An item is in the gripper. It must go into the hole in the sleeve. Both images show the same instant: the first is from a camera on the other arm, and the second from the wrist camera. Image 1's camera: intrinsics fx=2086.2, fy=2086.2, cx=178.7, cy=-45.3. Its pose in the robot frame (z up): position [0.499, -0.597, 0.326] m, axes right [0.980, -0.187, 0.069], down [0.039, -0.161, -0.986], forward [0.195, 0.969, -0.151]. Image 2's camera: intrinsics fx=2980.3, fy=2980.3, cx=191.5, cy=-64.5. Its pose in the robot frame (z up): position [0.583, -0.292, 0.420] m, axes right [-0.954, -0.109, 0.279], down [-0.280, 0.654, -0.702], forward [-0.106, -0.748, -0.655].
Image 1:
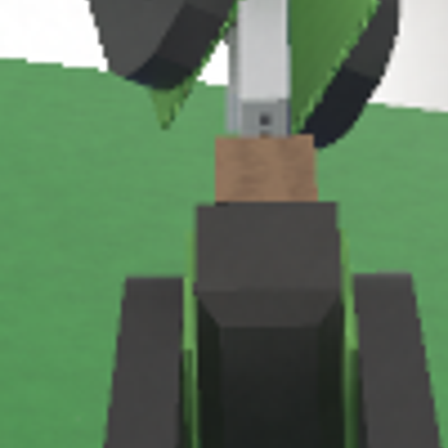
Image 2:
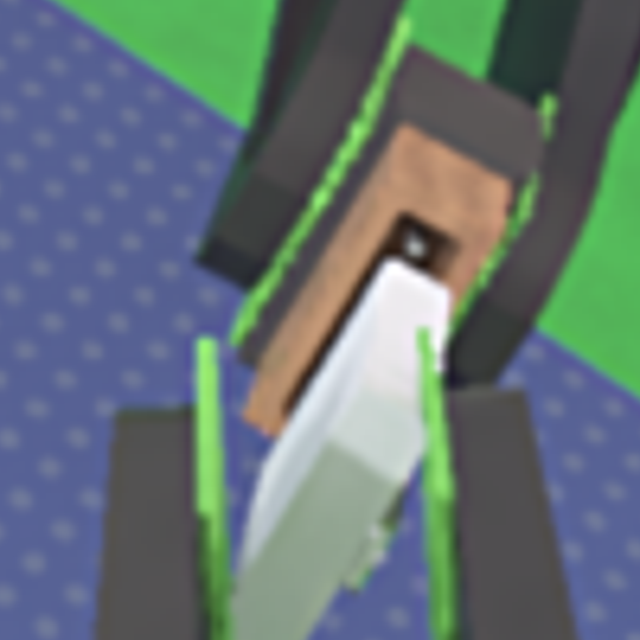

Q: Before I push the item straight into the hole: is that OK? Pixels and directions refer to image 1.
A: Yes. It's lined up and straight, so guide it straight in.
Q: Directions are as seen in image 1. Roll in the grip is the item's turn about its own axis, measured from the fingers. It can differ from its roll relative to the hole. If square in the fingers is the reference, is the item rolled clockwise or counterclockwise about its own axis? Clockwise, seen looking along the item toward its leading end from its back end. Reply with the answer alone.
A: Clockwise
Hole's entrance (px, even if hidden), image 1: [266, 229]
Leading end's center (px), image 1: [266, 173]
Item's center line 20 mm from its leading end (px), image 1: [263, 50]
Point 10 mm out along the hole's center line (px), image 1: [265, 160]
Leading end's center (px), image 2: [356, 380]
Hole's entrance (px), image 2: [369, 329]
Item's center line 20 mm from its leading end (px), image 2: [322, 525]
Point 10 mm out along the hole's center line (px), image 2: [355, 393]
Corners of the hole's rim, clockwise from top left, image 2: [400, 206], [466, 243], [339, 449], [276, 414]
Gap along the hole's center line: 8.1 mm
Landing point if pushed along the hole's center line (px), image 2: [368, 329]
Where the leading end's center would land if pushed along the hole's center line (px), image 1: [267, 229]
